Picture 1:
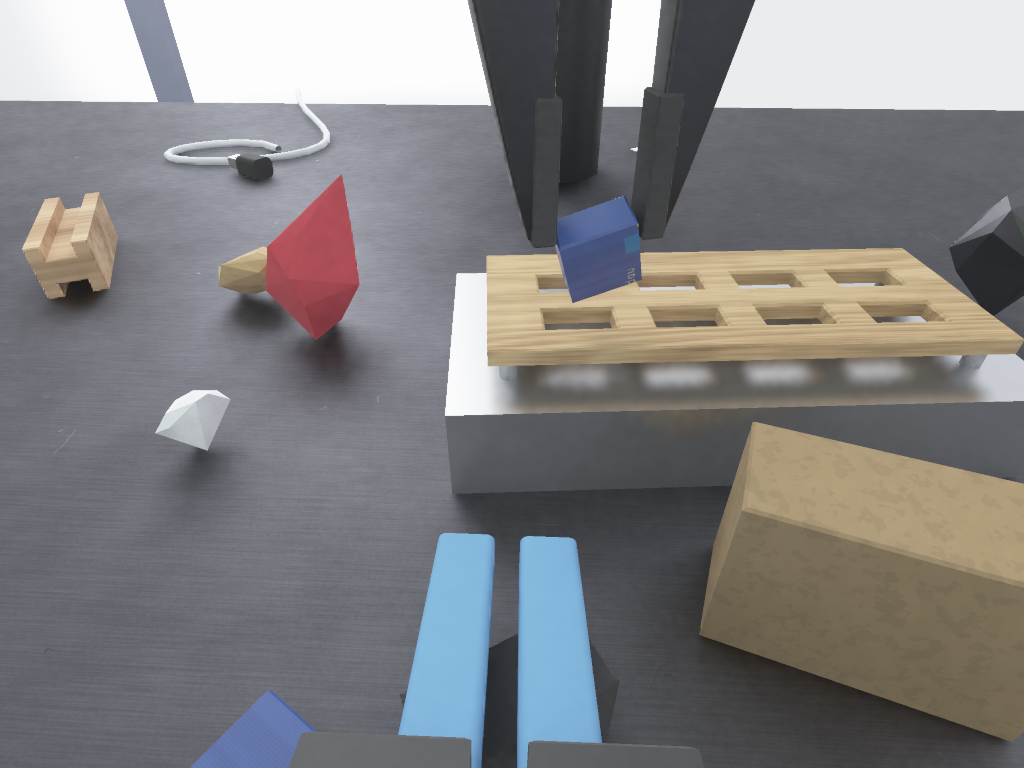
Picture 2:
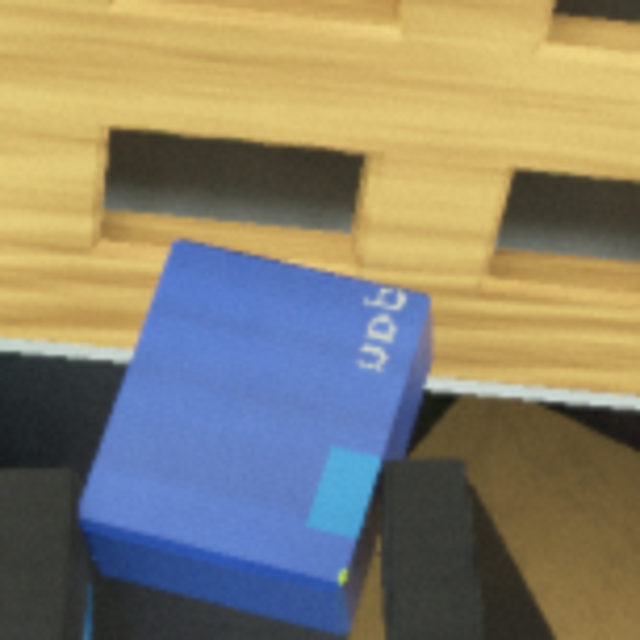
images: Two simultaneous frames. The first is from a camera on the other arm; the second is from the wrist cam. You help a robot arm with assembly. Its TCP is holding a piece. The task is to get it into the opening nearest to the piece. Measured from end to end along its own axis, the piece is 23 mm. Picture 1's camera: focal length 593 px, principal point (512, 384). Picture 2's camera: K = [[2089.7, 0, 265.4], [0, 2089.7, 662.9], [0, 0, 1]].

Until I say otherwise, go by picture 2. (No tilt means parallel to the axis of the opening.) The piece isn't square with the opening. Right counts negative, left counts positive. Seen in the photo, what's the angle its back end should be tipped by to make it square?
-17.1°
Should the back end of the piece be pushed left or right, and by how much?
Right, 17.1°
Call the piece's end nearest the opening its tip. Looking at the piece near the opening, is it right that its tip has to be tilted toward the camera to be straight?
No
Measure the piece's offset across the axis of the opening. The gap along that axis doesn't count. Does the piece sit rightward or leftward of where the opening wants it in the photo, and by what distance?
Rightward, 5.4 mm
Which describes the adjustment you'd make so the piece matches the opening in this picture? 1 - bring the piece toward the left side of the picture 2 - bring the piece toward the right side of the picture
1
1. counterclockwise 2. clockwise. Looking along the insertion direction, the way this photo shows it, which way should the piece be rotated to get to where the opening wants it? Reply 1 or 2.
2
